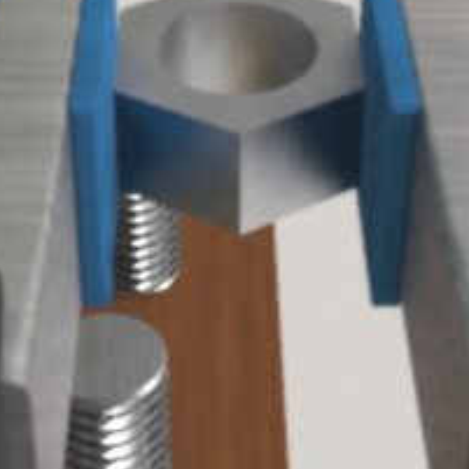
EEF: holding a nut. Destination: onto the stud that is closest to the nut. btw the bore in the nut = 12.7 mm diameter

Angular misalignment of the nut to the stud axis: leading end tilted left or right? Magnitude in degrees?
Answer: Right, 1°
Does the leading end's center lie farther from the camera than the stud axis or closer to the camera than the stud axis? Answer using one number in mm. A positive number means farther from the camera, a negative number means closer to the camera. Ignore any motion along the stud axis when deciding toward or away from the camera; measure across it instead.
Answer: -0.9
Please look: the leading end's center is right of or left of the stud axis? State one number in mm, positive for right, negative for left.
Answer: +12.0
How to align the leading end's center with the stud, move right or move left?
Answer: Left
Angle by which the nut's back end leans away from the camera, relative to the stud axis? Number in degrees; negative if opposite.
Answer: -1
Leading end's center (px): (238, 147)
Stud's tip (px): (105, 355)
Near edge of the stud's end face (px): (103, 402)
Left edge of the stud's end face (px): (43, 357)
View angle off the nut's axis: 51°
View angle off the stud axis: 44°
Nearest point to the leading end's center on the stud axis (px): (93, 143)
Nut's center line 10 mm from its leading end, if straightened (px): (239, 47)
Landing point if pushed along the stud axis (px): (235, 358)
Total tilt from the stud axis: 1°
